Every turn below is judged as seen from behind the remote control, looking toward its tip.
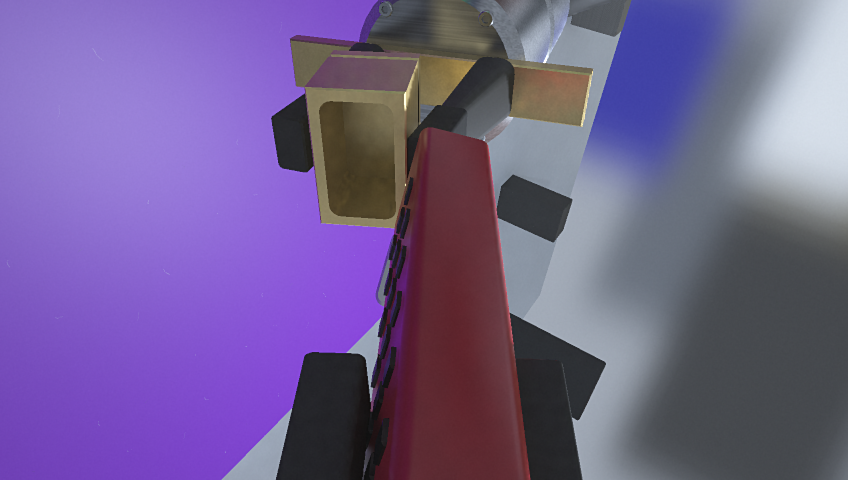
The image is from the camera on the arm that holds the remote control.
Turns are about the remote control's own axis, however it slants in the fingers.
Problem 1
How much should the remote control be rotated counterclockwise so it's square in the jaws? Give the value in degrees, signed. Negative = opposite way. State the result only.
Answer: 14

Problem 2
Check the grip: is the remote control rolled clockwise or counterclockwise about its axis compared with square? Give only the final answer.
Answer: Clockwise
